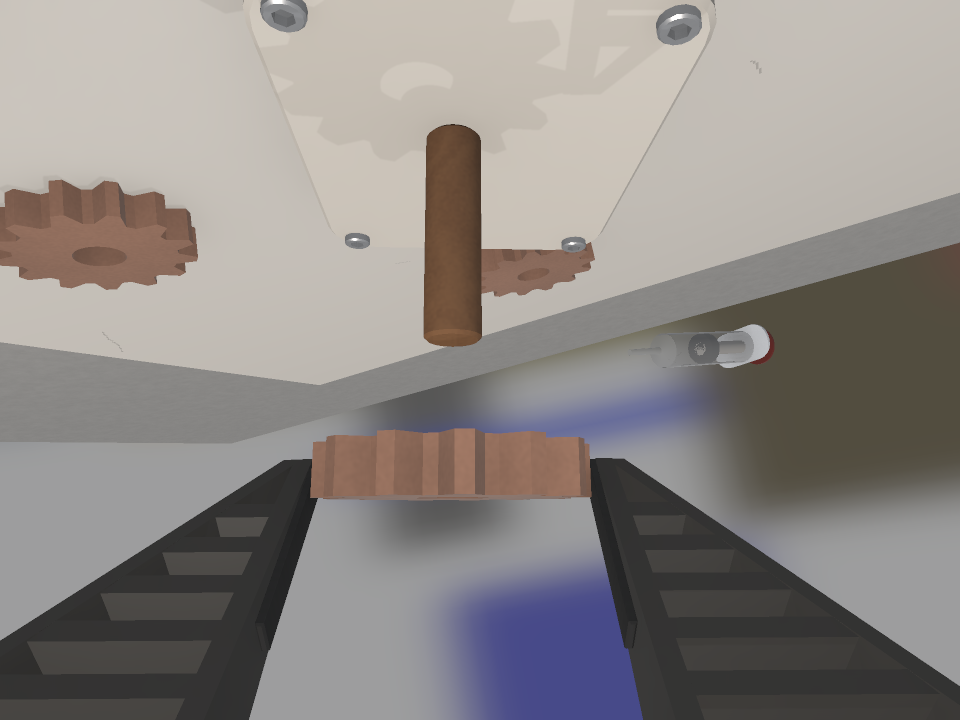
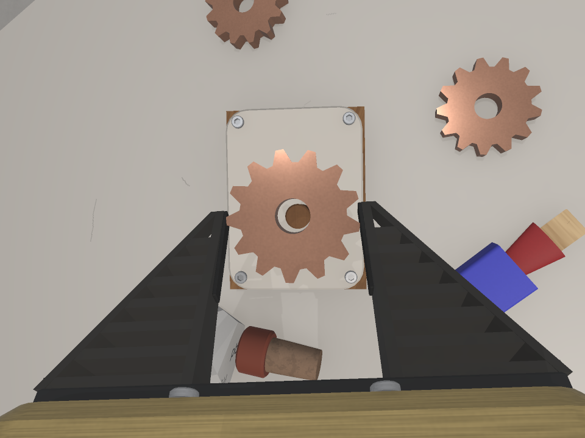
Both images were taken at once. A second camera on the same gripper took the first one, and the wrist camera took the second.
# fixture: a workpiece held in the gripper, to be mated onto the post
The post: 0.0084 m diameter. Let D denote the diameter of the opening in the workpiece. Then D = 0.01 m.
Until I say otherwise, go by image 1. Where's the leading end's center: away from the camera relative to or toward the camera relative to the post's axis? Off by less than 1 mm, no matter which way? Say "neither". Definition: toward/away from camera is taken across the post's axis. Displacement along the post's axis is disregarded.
neither
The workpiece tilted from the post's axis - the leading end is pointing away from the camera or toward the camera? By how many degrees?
0 degrees
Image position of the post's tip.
(452, 340)
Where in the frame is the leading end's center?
(452, 445)
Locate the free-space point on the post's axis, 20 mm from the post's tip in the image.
(451, 482)
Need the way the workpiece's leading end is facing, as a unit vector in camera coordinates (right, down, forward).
[0.00, -0.97, 0.23]
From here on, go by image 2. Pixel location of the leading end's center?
(294, 215)
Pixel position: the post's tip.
(297, 216)
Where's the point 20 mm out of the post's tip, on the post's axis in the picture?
(293, 218)
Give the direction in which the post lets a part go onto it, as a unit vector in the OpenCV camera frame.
[0.07, -0.03, 1.00]
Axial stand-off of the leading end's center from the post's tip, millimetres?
14.9 mm
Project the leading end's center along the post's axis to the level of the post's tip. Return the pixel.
(297, 214)
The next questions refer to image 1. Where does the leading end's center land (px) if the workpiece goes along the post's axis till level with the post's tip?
(453, 341)
